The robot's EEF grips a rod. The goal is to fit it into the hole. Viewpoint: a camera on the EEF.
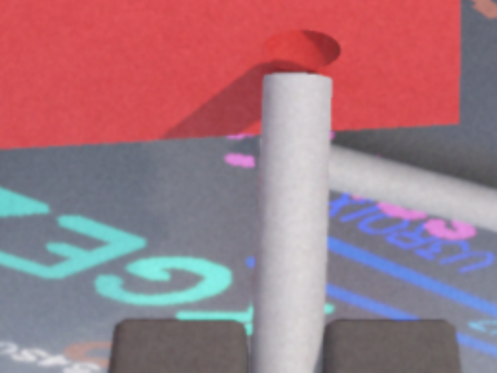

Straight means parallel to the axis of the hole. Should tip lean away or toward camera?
away

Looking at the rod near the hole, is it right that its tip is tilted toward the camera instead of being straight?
Yes

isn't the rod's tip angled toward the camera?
yes

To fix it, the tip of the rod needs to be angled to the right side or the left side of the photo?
It needs to be angled to the left side.

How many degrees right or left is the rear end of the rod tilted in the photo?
3° left.

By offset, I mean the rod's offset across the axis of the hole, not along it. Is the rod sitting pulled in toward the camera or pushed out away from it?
Pushed out away from the camera, 3 mm.

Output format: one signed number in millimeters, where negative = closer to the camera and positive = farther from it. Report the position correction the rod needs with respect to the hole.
-3
